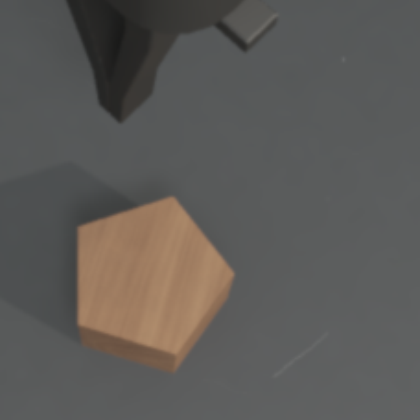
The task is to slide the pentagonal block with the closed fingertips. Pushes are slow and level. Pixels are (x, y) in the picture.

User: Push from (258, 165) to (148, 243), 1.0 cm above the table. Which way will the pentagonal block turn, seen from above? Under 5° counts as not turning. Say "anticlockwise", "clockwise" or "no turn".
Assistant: anticlockwise
